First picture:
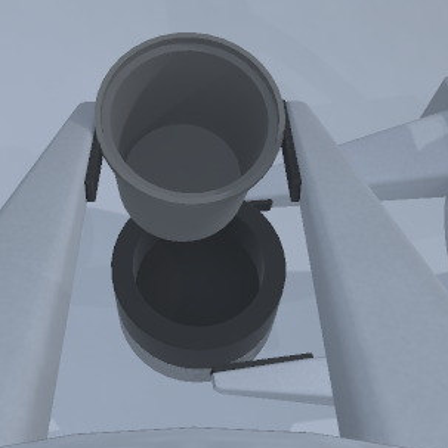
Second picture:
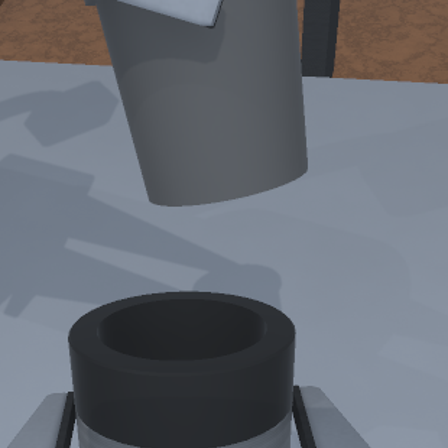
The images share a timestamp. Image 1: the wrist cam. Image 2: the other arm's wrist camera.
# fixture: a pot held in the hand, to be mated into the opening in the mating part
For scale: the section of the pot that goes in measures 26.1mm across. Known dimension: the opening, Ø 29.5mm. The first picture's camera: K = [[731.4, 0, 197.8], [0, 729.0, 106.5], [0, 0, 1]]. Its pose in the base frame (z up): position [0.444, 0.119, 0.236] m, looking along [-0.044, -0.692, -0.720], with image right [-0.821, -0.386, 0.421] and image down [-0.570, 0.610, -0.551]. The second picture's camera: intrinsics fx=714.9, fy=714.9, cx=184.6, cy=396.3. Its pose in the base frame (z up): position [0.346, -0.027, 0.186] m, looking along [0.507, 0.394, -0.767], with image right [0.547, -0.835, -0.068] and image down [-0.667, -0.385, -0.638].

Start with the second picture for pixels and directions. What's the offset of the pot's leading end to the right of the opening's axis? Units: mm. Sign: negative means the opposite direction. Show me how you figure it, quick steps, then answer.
Leading end at (227, 182), opening at (181, 326)
Gap along the axis ≈ 23.7 mm
Pushed straight in, it lands at (226, 319)
Its miss has a component of 44.9 px to the right
Scale that way ≈ 5.71 px/mm
Offset = 44.9 / 5.71 = 7.9 mm
Final answer: 7.9
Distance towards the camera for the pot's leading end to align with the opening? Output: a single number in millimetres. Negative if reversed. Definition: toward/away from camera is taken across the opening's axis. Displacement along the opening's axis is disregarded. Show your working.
The second picture: leading end at (227, 182), opening at (181, 326)
The first picture: leading end at (182, 179), opening at (198, 262)
Let g be the gap along the axis, d the offset away from the second picture's camera, and s the offset to the right in the second picture
s ≈ 7.9 mm
In the second picture it looks 23.1 mm out along the axis: 0.93 g + 0.36 d - 0.01 s = 23.1
In the first picture it looks -4.3 mm across the axis (right is positive): -0.98 d - 0.19 s = -4.3
Solving: g = 23.8 mm, d = 2.9 mm
Final answer: 2.9
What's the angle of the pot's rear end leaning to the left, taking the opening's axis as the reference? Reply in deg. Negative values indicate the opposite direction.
10
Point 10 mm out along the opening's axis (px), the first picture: (199, 242)
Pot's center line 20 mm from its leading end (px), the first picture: (187, 139)
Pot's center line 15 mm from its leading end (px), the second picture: (210, 83)
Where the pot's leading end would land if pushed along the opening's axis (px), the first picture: (181, 232)
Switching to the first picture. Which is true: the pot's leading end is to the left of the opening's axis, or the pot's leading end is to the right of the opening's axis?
Left
